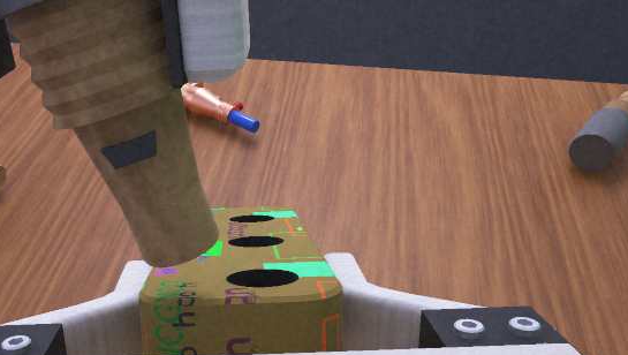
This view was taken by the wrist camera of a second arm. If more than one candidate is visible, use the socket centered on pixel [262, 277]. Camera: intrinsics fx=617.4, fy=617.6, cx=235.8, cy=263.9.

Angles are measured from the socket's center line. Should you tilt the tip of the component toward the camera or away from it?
toward
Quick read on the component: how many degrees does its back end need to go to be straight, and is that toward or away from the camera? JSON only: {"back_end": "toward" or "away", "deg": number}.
{"back_end": "away", "deg": 13}
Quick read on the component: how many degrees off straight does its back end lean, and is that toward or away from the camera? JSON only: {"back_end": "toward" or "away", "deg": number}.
{"back_end": "toward", "deg": 13}
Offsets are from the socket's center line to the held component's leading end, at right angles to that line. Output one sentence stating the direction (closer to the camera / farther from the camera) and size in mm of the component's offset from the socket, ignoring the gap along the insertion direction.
The component is 10.2 mm closer to the camera.
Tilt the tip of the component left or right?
Left
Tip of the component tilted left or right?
Right
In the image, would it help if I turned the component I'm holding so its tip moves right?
No
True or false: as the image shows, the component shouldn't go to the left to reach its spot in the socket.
True
